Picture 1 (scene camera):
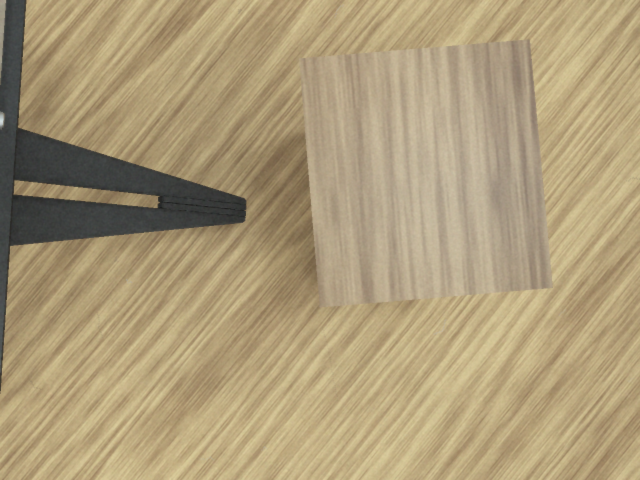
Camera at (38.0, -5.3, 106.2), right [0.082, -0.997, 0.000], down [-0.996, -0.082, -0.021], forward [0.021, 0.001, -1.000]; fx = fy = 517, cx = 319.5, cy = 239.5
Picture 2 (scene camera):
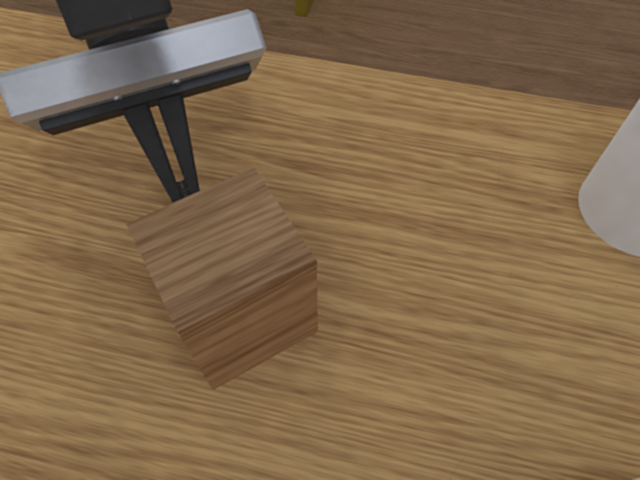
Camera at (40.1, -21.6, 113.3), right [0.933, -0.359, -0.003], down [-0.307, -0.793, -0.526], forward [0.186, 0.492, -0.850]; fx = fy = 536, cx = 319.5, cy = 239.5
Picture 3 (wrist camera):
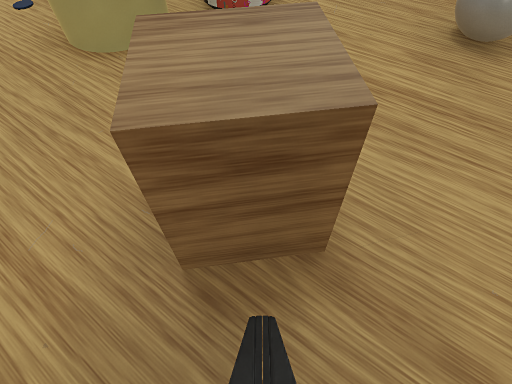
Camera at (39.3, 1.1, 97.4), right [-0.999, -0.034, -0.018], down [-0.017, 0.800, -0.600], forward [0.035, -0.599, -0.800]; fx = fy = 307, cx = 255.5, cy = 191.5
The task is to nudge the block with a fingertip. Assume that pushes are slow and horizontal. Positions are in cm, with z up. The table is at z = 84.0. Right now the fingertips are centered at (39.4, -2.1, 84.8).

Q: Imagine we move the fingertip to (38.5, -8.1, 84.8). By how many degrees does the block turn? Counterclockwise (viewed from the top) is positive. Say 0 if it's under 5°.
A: 25
